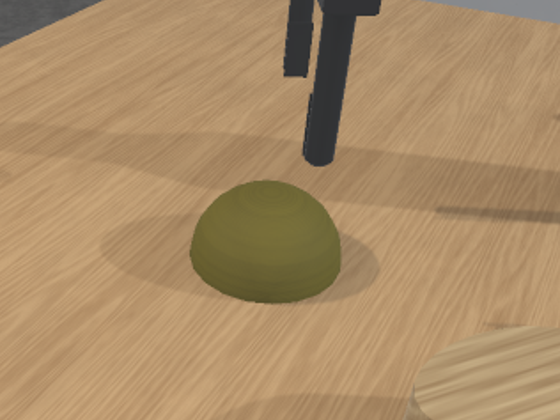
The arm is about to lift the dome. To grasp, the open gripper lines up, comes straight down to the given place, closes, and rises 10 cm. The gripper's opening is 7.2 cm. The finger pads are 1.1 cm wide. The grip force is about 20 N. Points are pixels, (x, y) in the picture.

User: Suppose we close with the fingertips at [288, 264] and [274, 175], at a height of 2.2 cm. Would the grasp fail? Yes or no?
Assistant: Yes
